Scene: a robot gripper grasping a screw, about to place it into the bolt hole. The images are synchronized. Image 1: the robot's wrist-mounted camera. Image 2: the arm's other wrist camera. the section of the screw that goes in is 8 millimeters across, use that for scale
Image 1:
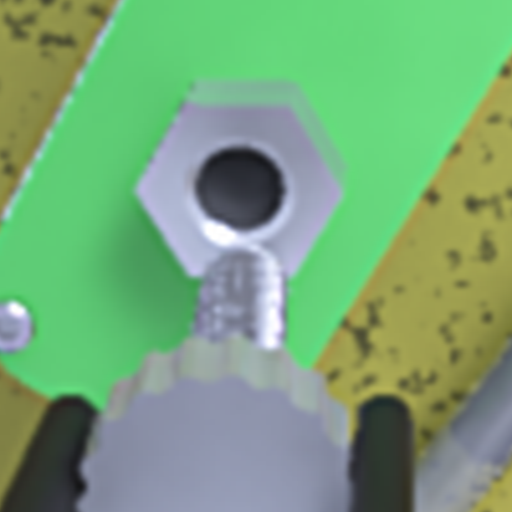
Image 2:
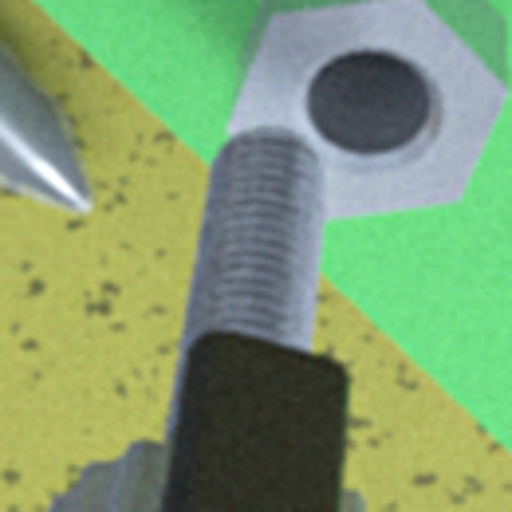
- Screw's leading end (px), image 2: [270, 171]
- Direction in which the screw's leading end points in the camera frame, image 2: [0.01, -0.53, 0.85]
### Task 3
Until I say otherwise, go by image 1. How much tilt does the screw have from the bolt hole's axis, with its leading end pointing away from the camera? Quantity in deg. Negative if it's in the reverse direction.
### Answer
1
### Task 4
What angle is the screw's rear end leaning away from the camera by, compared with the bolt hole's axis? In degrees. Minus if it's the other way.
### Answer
-1
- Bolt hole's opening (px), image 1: [239, 192]
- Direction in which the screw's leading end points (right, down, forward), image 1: [-0.05, -0.37, 0.93]
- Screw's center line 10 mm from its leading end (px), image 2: [256, 267]
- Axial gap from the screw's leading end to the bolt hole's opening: 8.8 mm
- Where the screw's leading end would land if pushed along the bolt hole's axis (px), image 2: [279, 99]
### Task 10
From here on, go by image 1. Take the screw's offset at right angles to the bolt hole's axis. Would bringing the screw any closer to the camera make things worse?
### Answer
No
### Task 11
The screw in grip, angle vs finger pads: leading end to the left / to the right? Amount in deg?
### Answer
3° left
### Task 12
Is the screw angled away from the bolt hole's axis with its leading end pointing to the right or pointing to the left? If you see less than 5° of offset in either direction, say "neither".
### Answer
neither
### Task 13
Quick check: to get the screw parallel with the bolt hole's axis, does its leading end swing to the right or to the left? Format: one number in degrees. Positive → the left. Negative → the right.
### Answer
-3
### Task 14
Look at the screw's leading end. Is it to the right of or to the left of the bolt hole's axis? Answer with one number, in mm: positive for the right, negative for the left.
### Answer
2.8
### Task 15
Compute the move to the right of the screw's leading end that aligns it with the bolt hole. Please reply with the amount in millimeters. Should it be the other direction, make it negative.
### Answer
-2.8
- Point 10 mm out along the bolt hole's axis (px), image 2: [361, 193]
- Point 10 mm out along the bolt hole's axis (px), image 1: [228, 226]
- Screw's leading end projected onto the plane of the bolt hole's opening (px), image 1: [253, 251]
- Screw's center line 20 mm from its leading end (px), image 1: [234, 371]
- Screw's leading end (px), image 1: [245, 284]
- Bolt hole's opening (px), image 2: [367, 110]
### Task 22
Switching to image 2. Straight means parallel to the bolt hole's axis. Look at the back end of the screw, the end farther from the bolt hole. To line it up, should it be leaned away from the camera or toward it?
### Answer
Toward it
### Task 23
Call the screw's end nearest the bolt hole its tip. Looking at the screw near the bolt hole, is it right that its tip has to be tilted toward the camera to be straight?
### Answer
No
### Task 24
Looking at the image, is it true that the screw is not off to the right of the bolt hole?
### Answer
Yes
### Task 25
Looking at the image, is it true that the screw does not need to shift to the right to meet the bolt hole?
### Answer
No
